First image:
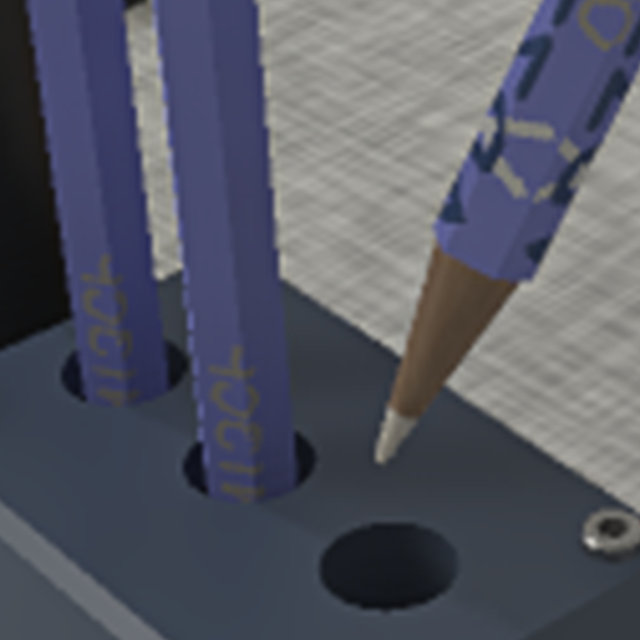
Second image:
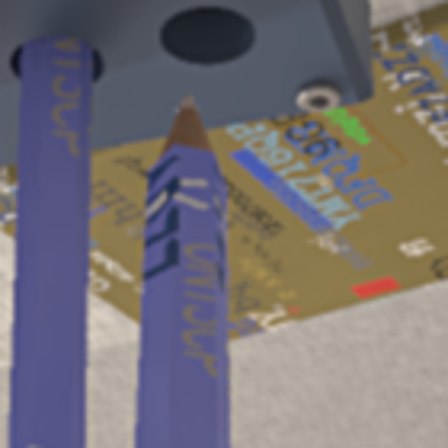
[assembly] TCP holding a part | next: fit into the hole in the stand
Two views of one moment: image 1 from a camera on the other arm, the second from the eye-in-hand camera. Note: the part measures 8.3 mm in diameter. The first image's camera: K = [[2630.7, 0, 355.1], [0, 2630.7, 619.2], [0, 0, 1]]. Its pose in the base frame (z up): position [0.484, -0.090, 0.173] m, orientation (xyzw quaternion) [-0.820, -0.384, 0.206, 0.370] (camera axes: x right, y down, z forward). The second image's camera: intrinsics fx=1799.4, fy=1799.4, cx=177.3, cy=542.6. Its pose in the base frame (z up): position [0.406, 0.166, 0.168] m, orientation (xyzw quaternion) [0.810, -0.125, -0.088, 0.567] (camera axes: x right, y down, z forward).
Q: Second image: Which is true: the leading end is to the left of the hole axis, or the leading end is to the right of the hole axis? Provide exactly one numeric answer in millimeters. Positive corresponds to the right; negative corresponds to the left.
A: -2.2

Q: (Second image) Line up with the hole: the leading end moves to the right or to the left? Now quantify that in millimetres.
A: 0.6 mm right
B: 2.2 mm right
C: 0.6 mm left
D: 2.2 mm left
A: B

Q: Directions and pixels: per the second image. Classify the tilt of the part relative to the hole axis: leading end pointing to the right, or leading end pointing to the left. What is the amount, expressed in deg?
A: 0°

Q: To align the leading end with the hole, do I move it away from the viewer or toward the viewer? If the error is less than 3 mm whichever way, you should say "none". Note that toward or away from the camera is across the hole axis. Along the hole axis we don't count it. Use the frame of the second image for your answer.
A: none

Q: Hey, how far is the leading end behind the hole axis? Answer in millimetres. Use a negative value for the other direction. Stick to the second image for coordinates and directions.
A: -0.5

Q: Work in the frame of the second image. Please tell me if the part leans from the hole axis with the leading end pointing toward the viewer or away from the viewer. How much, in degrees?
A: 29° away
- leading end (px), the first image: (379, 460)
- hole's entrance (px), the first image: (389, 565)
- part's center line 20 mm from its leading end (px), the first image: (494, 229)
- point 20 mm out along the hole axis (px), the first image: (376, 347)
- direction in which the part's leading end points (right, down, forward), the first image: [-0.41, 0.80, 0.43]
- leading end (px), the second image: (188, 97)
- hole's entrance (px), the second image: (207, 36)
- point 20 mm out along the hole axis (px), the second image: (208, 193)
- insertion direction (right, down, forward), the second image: [0.00, -0.94, 0.34]
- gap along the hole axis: 8.3 mm
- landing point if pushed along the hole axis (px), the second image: (188, 33)
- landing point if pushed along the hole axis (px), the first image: (384, 547)
